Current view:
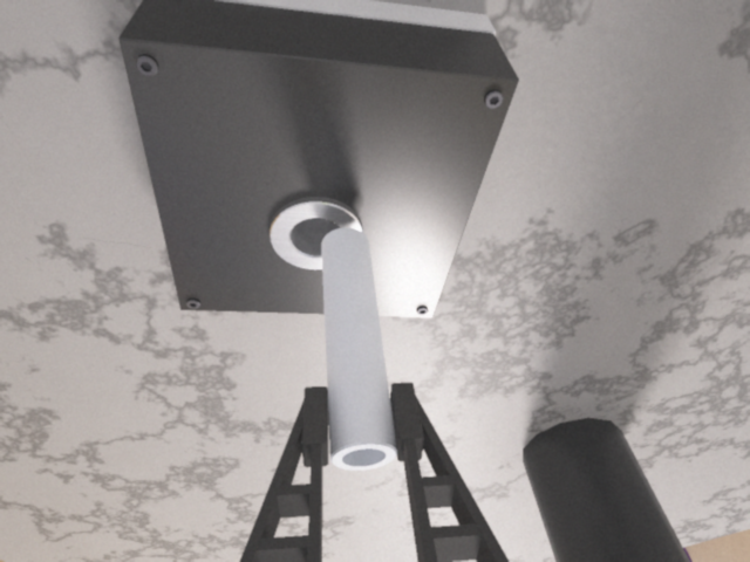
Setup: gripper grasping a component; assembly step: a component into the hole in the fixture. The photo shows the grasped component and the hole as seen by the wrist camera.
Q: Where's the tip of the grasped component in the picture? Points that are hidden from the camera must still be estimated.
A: (345, 245)

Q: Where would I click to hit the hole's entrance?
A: (316, 238)

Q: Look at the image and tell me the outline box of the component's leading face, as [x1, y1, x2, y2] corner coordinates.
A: [321, 227, 369, 261]

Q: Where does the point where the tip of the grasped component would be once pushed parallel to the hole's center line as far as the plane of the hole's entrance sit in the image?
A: (344, 230)

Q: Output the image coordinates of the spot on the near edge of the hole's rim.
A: (316, 219)

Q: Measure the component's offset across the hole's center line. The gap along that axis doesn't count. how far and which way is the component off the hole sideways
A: 9 mm right

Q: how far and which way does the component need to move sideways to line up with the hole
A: 9 mm left

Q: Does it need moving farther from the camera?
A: Yes.

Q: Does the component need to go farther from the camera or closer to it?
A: Farther from the camera, by 3 mm.
